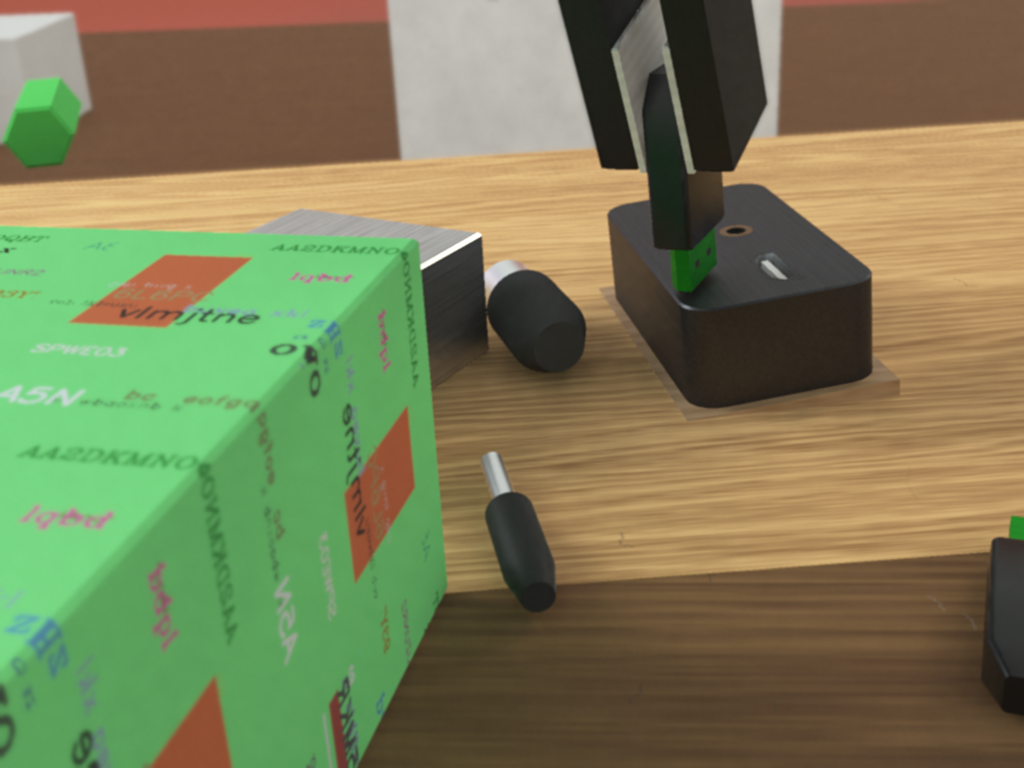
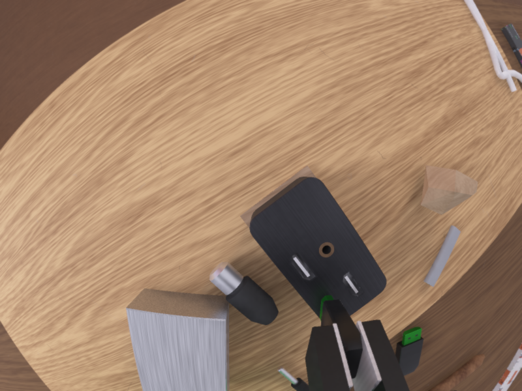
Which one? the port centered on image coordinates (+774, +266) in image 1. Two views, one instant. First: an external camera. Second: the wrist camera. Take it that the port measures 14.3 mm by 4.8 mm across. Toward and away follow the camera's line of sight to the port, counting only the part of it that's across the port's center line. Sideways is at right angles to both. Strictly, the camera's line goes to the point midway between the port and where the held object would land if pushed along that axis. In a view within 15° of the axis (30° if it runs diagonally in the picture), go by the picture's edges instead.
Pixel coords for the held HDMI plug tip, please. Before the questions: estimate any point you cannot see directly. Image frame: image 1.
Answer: [693, 278]
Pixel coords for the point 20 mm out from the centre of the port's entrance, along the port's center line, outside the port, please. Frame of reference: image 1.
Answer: [769, 165]
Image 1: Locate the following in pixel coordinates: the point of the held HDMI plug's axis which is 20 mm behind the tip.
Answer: [685, 175]
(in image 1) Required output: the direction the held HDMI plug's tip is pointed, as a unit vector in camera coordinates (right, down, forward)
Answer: [0.13, 0.89, 0.43]
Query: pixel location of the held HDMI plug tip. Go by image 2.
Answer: [325, 308]
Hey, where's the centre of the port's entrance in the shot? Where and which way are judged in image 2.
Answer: [352, 285]
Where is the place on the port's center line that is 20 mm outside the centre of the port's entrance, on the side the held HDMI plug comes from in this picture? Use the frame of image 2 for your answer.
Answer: [368, 305]
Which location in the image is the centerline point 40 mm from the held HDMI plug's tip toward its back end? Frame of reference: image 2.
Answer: [351, 364]
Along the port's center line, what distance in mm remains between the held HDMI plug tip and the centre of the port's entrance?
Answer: 1.0 mm
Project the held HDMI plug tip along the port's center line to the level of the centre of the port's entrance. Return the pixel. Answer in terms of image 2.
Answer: [324, 307]
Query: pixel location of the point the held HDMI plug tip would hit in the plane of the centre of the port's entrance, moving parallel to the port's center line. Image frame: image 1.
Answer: [693, 283]
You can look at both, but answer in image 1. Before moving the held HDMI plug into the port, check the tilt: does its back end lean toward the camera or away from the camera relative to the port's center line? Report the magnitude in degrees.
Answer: 0°
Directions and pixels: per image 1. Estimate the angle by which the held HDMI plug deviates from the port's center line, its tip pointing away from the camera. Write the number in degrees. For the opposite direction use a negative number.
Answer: 0
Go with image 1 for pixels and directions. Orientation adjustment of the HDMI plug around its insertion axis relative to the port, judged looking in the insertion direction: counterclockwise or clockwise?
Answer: counterclockwise
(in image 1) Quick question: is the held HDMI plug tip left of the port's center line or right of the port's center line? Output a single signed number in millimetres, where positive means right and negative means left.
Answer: -15.3
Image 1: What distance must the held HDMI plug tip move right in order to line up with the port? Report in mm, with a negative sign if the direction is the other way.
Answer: 15.3
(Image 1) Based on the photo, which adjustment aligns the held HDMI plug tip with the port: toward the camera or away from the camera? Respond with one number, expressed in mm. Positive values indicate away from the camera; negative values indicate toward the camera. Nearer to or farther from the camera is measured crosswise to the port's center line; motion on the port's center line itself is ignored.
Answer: 5.6
